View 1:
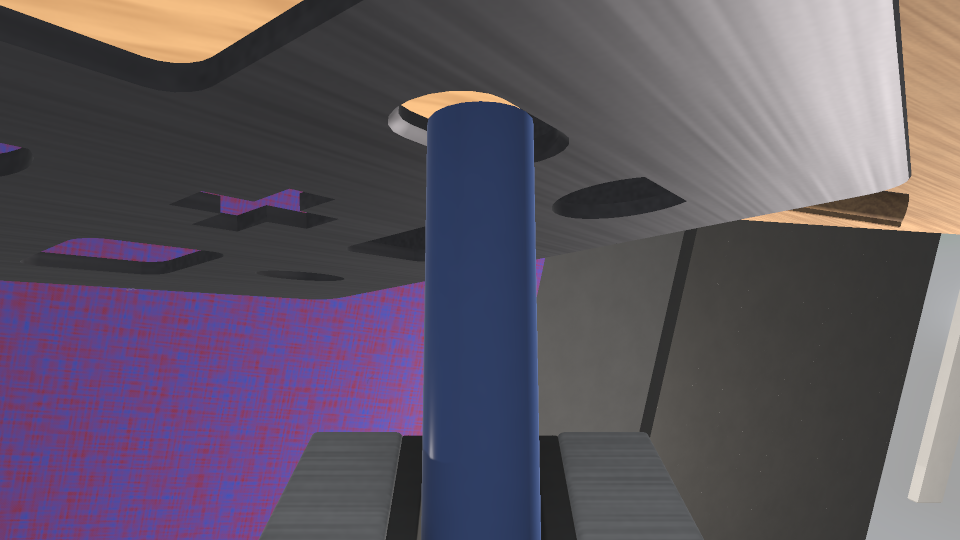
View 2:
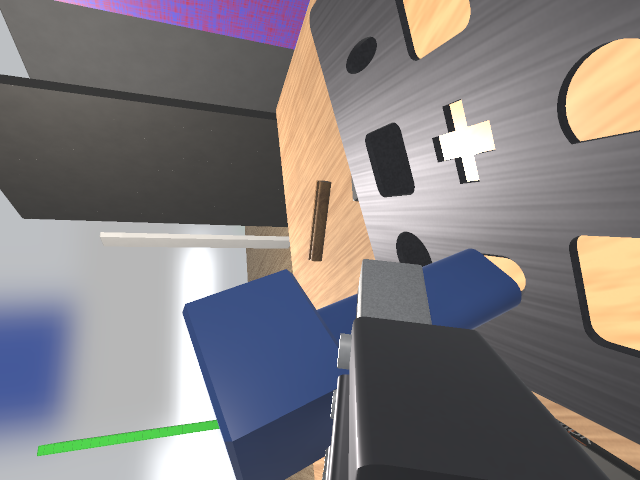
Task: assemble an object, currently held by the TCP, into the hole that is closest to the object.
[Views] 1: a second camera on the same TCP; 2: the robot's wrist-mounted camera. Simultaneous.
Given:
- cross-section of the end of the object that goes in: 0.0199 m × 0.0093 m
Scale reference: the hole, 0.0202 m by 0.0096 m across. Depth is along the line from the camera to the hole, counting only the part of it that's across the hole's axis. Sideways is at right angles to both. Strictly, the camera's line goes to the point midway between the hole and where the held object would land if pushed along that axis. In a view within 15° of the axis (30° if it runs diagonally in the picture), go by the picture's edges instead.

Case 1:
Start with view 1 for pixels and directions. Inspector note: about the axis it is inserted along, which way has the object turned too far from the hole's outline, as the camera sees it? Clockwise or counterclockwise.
clockwise
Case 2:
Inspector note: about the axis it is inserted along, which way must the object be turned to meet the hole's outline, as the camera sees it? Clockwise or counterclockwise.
counterclockwise
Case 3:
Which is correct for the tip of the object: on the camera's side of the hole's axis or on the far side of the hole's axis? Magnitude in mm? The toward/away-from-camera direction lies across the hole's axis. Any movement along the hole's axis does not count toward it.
1.1 mm to the camera's side
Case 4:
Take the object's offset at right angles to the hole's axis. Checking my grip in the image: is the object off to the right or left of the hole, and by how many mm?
Left, 0.6 mm
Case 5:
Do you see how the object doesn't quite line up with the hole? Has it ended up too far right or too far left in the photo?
It's ended up too far left.
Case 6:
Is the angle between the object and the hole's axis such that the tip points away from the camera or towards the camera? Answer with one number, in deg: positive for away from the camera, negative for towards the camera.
2
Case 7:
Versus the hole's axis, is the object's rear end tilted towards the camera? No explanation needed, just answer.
yes
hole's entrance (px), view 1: (485, 135)
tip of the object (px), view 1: (479, 148)
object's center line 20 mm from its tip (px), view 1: (480, 358)
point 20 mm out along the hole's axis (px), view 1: (502, 338)
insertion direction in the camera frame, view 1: [-0.08, -0.99, 0.15]
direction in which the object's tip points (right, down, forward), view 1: [0.00, -0.98, 0.18]
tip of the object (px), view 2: (489, 277)
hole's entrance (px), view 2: (490, 273)
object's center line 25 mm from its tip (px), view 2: (416, 310)
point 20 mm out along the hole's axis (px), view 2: (431, 301)
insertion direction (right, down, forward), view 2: [0.89, -0.33, 0.31]
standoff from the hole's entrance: 1.8 mm
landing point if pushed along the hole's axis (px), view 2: (494, 274)
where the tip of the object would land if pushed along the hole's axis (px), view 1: (478, 131)
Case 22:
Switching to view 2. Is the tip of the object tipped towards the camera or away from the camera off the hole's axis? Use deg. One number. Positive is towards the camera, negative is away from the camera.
-5
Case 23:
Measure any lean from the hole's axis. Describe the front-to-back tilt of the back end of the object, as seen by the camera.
Leaning toward the camera
